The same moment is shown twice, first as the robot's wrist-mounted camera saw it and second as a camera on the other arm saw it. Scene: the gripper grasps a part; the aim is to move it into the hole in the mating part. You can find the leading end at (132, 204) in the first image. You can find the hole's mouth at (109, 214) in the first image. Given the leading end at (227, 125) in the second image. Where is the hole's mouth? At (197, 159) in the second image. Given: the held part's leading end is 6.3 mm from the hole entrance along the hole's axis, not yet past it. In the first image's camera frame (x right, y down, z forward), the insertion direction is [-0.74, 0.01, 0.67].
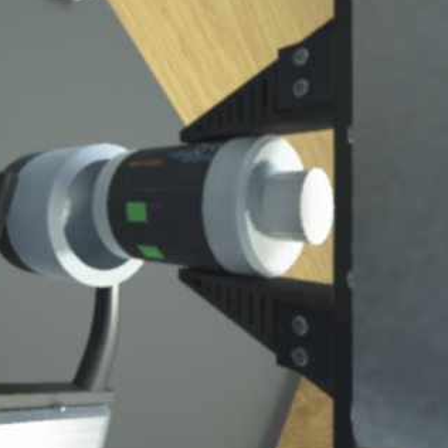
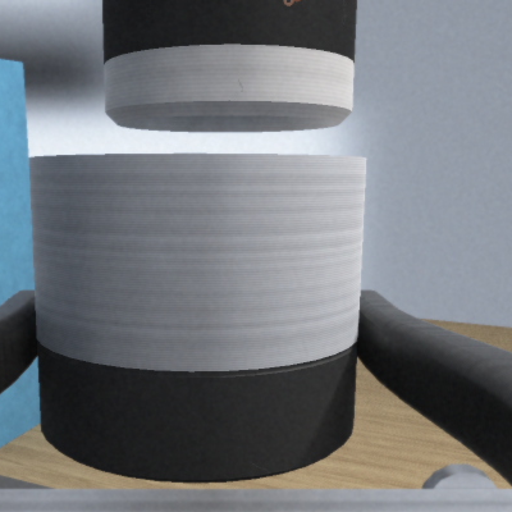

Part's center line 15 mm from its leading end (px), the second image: (228, 40)
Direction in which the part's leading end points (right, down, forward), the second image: [0.00, 0.98, 0.19]
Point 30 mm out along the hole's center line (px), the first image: (162, 216)
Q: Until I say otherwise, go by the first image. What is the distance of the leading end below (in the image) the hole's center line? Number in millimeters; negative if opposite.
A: -4.5
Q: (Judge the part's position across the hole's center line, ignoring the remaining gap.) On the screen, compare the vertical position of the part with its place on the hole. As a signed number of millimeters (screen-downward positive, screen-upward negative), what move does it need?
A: +4.5 mm
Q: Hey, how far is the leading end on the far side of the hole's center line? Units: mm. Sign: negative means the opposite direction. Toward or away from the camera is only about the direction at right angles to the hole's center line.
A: 7.0
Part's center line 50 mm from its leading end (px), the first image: (232, 205)
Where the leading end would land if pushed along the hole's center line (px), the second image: (227, 159)
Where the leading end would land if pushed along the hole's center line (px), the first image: (122, 204)
